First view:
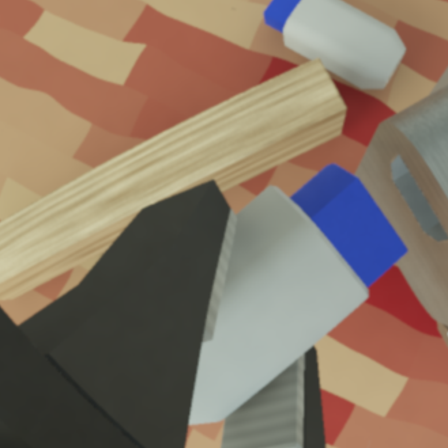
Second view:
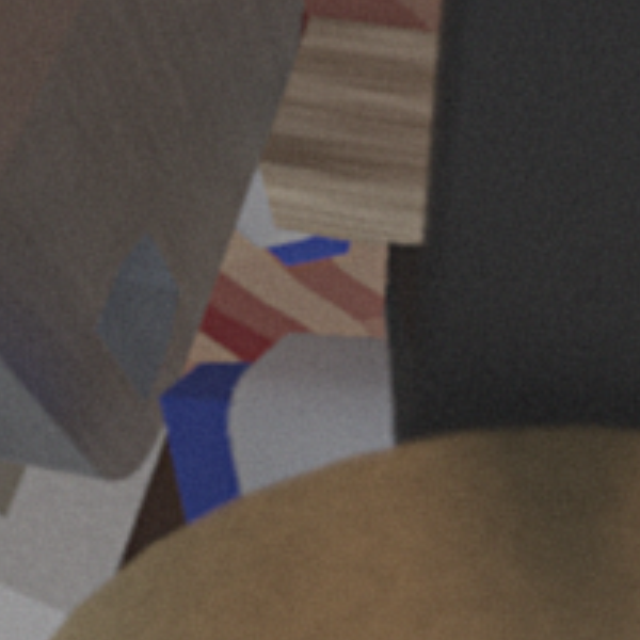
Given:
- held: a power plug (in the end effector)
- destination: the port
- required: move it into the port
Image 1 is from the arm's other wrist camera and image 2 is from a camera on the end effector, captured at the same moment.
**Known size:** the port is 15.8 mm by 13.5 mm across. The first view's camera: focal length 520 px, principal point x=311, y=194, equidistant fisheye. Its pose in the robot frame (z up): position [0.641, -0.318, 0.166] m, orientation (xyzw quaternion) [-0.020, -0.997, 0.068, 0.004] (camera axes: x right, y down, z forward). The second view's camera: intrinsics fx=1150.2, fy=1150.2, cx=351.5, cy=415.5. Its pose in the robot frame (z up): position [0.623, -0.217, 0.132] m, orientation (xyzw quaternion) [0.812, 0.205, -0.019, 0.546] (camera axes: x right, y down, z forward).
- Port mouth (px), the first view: x=416, y=201
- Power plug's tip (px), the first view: x=364, y=201
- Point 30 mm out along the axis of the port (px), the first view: x=263, y=292
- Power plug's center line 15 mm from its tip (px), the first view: x=287, y=267
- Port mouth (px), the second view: x=143, y=313
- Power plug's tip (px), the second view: x=205, y=433
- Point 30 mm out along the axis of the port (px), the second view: x=419, y=355
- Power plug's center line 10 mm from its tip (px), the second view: x=291, y=442
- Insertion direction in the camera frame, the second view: [-0.95, -0.16, 0.25]
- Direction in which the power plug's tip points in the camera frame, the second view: [-0.91, -0.08, 0.41]
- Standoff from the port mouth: 9.3 mm
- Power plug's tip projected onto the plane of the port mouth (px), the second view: x=123, y=419
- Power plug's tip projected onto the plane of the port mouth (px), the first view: x=416, y=170
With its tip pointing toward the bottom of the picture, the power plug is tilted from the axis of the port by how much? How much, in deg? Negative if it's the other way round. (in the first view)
-10.7
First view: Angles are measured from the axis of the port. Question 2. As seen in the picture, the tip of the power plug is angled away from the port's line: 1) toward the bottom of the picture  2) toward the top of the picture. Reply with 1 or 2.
2
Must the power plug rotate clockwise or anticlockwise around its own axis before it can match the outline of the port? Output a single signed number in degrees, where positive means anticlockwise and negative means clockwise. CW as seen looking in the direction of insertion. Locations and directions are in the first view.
34.4
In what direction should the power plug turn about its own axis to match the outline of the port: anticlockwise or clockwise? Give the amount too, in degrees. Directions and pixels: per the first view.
34.4° anticlockwise
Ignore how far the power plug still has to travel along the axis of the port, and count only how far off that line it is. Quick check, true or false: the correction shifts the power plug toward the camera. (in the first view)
False
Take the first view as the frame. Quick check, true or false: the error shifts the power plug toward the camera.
True
